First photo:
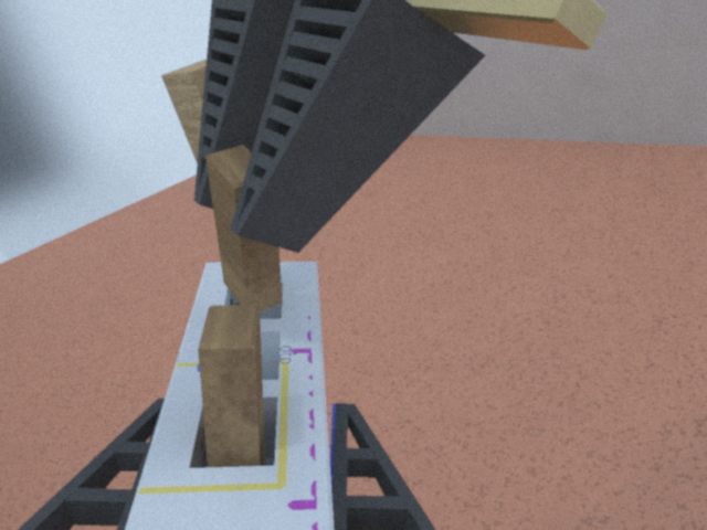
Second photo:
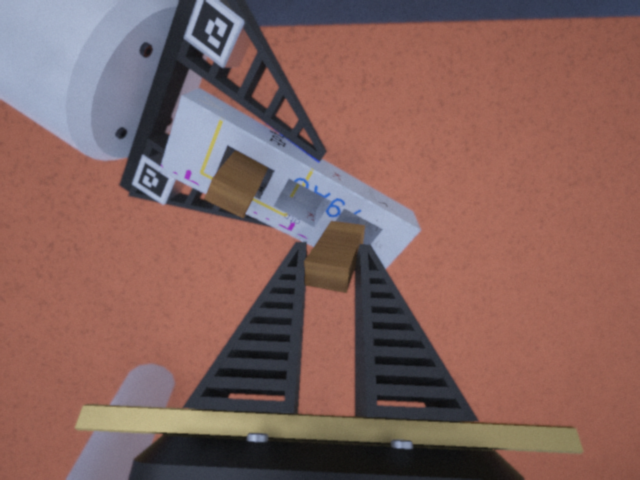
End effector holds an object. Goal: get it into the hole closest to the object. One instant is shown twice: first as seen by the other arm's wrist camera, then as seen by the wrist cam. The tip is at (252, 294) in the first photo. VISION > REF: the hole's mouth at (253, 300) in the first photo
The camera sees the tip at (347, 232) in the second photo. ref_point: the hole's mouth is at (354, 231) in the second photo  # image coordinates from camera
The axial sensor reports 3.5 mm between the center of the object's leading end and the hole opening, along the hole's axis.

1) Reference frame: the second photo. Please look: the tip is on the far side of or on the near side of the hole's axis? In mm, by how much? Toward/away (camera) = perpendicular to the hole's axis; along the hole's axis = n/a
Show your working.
The second photo: tip at (347, 232), hole at (354, 231)
The first photo: tip at (252, 294), hole at (253, 300)
Let g be the gap along the axis, d the offset away from the second photo's camera, and s the offset to the right in the second photo
s ≈ -3.0 mm
In the second photo it looks 0.0 mm out along the axis: 0.54 g + 0.84 d + 0.02 s = 0.0
In the first photo it looks 1.4 mm out along the axis: 0.89 g + 0.25 d + 0.39 s = 1.4
Solving: g = 3.5 mm, d = -2.2 mm
=> near side, 2.2 mm
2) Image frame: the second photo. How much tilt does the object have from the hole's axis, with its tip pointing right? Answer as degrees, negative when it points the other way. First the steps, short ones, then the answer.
Tip at (347, 232)
30 mm back along its center line: (330, 266)
If it were straight, that would be at (350, 279)
The difference has a component of 18.2 px left
At about 2.97 px/mm, that's 18.2 / 2.97 = 6.1 mm
Its back end leans asin(6.1 / 30) = 12° that way, so its tip points right
=> 12
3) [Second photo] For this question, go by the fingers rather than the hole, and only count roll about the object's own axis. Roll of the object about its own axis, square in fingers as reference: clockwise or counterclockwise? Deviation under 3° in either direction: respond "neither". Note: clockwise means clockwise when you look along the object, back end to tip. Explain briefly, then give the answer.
Across its tip, its midline runs from (332, 230) to (362, 234)
Square in the fingers, that would run from (332, 230) to (362, 234)
So it's rolled about 0°
=> neither
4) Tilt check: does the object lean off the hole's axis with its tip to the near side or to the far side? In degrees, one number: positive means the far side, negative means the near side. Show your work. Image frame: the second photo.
Tip at (347, 232)
30 mm back along its center line: (330, 266)
If it were straight, that would be at (350, 279)
The difference has a component of 12.5 px to the near side
At about 2.3 px/mm, that's 12.5 / 2.3 = 5.4 mm
Its back end leans asin(5.4 / 30) = 10° that way, so its tip points to the far side
=> 10
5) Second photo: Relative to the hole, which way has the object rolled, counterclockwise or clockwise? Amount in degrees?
counterclockwise, 29°
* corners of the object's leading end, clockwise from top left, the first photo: (227, 285), (255, 274), (279, 304), (250, 316)
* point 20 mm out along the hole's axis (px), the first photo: (250, 227)
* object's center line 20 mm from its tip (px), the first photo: (246, 230)
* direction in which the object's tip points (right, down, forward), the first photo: [-0.02, 0.76, 0.65]
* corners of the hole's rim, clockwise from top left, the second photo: (344, 208), (383, 229), (363, 252), (326, 233)
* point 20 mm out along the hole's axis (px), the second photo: (357, 259)
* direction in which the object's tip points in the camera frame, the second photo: [0.26, -0.40, 0.88]
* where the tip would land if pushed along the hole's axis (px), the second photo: (347, 227)
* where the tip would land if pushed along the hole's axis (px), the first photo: (253, 307)
